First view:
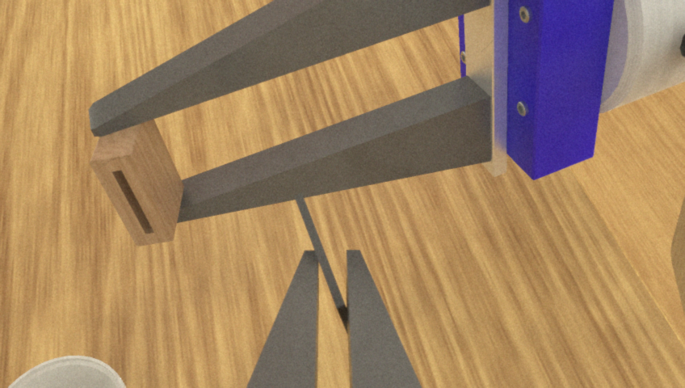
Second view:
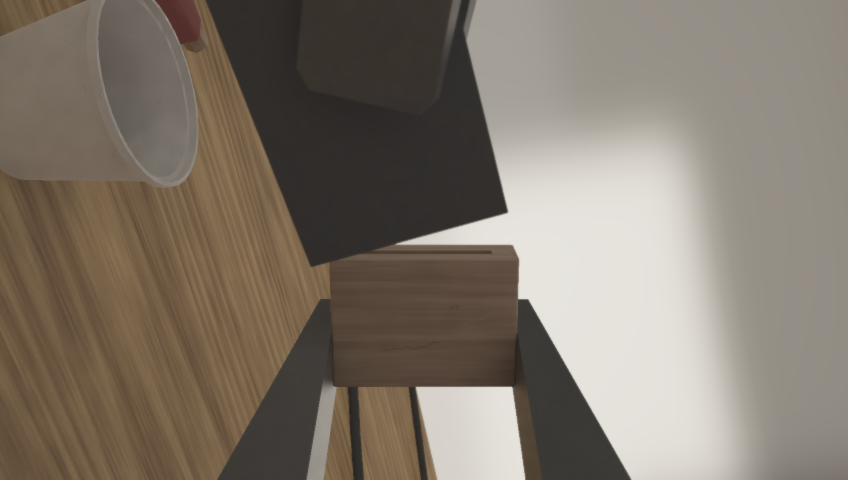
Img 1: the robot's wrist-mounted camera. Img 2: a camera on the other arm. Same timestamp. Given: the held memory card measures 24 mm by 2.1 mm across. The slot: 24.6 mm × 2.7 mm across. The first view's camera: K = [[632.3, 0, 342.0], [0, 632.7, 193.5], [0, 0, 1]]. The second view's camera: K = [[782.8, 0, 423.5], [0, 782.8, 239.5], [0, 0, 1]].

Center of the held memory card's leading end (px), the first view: (306, 217)
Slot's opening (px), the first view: (134, 203)
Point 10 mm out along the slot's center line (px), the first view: (127, 228)
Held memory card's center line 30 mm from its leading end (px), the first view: (345, 318)
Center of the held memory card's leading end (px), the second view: (408, 237)
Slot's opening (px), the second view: (424, 252)
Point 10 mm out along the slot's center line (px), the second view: (424, 198)
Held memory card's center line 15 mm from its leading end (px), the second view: (371, 119)
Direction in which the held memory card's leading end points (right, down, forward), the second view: [0.26, 0.85, 0.46]
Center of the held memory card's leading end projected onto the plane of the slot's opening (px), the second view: (409, 353)
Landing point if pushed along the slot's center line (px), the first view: (306, 180)

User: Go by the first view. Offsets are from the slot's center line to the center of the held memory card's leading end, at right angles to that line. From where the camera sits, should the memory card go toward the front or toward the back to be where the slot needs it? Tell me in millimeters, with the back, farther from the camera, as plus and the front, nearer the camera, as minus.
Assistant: +16.9 mm

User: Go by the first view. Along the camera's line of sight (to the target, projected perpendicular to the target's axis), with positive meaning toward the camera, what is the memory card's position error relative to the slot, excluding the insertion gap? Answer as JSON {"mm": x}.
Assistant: {"mm": 16.9}

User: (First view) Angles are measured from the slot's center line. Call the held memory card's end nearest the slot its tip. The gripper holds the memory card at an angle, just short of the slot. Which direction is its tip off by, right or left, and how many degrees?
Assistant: Left, 19 degrees

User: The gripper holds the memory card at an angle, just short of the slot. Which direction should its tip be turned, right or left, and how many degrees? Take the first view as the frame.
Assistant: Right, 19 degrees

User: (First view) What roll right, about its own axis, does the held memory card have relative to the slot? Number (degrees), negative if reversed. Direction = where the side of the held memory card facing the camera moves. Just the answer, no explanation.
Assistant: -2

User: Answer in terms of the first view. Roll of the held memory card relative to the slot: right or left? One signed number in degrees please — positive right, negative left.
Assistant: -2

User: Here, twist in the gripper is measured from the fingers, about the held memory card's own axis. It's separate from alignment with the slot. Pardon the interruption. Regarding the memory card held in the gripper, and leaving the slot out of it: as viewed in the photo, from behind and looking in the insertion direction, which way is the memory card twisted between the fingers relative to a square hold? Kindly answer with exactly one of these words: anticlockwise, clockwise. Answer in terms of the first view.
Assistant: anticlockwise

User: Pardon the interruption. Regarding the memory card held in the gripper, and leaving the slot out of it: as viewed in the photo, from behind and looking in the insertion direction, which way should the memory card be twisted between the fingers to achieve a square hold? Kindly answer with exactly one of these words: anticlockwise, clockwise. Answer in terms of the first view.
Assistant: clockwise

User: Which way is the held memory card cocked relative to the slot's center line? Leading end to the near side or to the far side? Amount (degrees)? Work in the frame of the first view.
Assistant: Near side, 9 deg

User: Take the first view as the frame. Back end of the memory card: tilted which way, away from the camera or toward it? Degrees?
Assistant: Away from the camera, 9°

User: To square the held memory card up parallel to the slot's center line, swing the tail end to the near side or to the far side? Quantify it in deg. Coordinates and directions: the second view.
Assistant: Far side, 15 deg

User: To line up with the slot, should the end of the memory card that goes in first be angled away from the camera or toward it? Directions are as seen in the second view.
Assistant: toward
